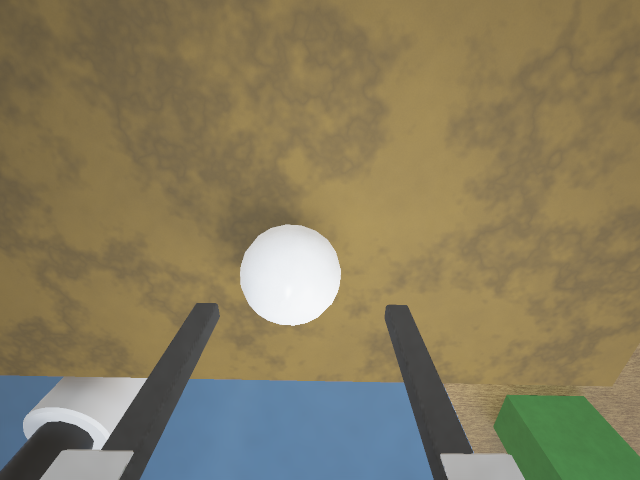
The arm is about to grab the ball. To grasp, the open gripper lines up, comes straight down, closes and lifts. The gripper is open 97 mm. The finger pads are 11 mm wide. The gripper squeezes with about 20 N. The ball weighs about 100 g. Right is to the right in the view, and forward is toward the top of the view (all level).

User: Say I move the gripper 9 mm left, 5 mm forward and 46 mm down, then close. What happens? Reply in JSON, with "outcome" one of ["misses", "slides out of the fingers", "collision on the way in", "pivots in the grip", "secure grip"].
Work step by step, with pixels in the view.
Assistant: Open fingertips: [226, 263] and [359, 265]
Their height above the table: 25 mm
Way in: clear.
The fingers overlap it by 44 mm from their tips.
Width at the pads: 68 mm
Once gripped, the pads press on it head-on.
Weight: about 100 g
Center of mass: [291, 273], 3 mm horizontally from the middle of where it's gripped
The pads can hold that.
Answer: {"outcome": "secure grip"}
